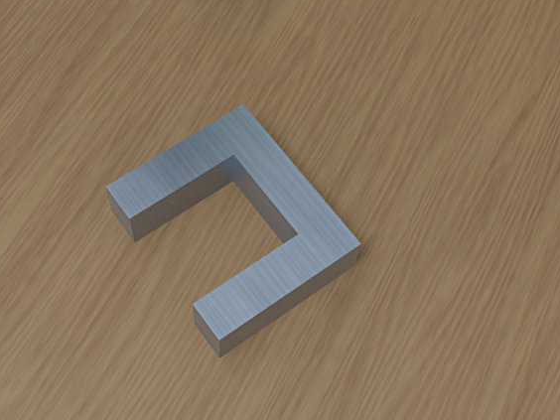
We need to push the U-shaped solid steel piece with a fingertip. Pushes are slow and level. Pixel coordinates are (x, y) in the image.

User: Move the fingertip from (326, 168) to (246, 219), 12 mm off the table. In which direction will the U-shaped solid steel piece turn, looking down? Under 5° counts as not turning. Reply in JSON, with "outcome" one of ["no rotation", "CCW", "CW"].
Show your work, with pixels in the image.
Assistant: In the image, it goes mostly left.
The center of mass is at (243, 219).
The push's line passes through the center of mass.
Pushing left, through the center of mass, slides it with almost no turn.
Answer: {"outcome": "no rotation"}
